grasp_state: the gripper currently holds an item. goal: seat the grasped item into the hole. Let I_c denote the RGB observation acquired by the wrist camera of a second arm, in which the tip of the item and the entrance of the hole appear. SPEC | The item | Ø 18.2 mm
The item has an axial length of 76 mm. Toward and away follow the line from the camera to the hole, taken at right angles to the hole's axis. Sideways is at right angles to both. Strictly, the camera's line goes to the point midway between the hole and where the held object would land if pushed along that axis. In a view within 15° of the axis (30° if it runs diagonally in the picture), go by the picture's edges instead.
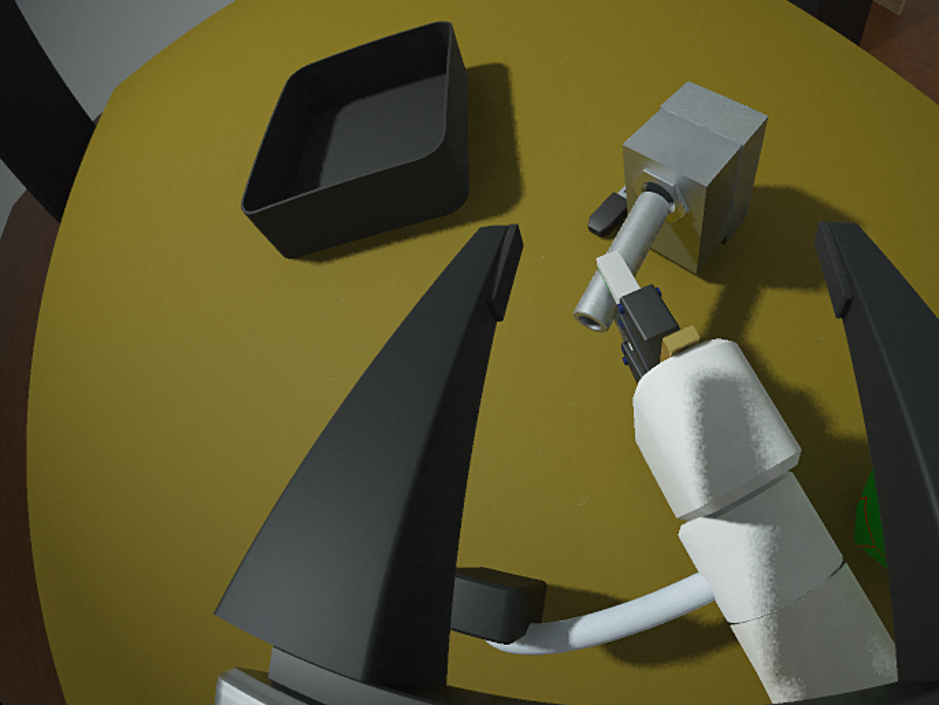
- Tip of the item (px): (654, 203)
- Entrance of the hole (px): (657, 198)
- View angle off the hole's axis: 58°
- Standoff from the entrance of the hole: 4.4 mm
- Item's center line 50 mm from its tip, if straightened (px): (595, 269)

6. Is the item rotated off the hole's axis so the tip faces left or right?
Left

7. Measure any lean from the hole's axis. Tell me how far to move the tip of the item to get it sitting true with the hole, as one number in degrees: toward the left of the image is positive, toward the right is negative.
-11°
